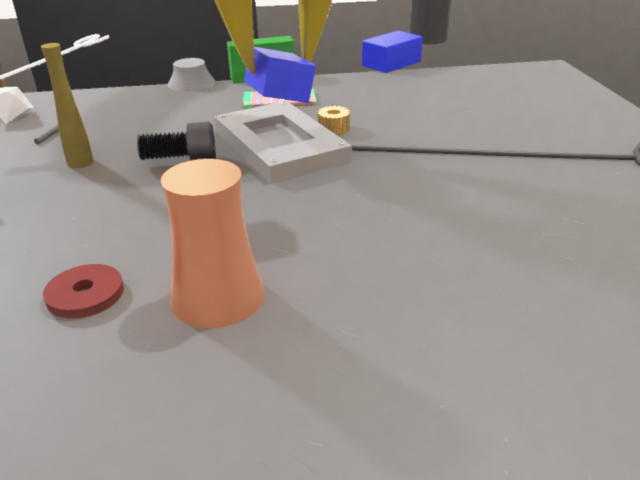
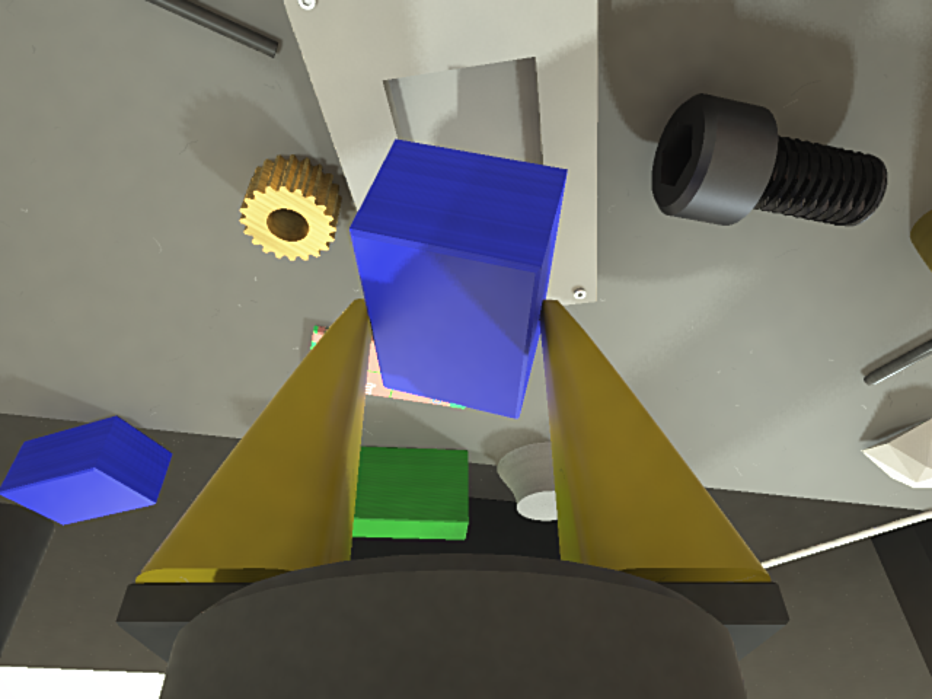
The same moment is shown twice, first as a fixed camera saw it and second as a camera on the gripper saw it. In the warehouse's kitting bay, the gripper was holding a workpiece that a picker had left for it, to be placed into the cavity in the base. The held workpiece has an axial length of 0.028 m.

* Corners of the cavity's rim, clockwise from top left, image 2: (382, 80), (535, 56), (549, 245), (429, 259)
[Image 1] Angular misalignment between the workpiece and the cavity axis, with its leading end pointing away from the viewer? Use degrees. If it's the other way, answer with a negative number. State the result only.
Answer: -10
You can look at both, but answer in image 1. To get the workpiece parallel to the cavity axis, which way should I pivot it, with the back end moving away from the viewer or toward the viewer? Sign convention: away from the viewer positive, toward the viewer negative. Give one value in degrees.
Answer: -10
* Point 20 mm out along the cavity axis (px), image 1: (276, 106)
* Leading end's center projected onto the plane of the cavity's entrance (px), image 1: (277, 130)
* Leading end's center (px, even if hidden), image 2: (478, 248)
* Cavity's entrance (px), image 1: (277, 130)
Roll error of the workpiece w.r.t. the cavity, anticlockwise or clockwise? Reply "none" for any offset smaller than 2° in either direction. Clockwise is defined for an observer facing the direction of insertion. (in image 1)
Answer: Clockwise
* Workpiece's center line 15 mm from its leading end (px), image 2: (461, 296)
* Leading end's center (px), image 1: (275, 92)
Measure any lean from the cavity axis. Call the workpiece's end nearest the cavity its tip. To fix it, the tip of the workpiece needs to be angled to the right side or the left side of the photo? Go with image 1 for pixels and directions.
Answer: It needs to be angled to the right side.
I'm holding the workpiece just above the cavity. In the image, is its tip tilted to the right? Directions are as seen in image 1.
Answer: No
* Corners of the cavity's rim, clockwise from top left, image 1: (242, 123), (282, 114), (315, 138), (272, 148)
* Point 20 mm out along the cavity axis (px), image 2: (476, 219)
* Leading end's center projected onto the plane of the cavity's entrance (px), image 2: (476, 171)
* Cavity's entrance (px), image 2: (475, 172)
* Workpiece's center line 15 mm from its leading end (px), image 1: (278, 72)
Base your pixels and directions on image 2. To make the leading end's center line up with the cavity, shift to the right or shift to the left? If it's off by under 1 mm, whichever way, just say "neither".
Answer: neither
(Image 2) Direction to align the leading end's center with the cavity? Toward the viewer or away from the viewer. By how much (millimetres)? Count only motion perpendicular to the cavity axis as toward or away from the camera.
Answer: 0 mm
